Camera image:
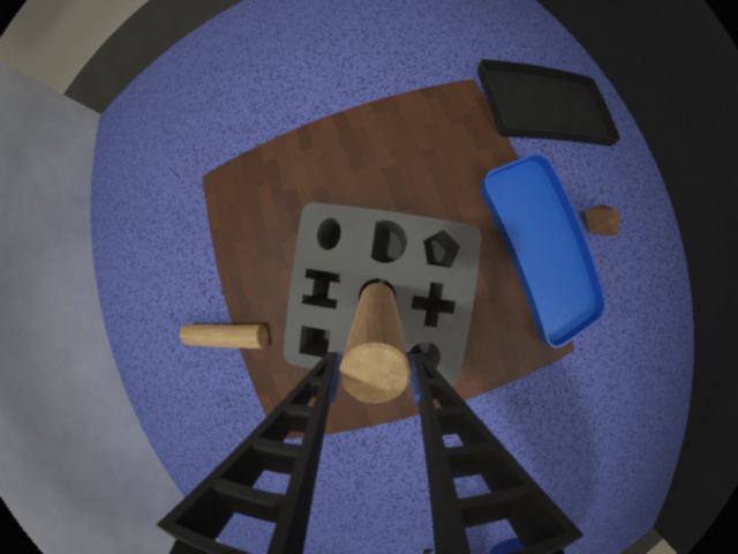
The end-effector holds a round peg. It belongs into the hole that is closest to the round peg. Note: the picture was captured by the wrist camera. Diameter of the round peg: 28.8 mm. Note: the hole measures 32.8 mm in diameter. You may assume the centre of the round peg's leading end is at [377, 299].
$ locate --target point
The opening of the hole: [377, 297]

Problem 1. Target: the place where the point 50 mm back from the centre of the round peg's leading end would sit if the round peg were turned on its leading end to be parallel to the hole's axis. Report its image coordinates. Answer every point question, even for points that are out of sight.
[377, 306]
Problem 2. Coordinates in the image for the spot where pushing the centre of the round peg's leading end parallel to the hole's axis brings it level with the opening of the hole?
[377, 299]
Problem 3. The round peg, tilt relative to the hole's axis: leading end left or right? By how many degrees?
0°
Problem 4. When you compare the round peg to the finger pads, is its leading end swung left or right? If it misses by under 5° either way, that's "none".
none
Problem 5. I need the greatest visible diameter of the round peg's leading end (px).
30 px
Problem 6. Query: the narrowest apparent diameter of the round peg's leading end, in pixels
29 px
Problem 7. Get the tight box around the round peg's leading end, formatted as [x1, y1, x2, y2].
[362, 284, 392, 313]
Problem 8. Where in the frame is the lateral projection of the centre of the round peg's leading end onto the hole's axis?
[377, 297]
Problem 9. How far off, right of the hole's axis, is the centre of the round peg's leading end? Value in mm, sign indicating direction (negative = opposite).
0
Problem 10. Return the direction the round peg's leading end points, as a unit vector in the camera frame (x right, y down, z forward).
[0.05, -0.12, 0.99]
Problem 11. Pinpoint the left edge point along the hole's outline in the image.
[358, 297]
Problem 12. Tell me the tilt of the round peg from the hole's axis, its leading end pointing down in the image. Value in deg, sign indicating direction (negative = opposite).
-9
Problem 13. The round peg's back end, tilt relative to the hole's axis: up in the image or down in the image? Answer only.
down
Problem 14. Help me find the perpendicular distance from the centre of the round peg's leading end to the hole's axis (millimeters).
2 mm
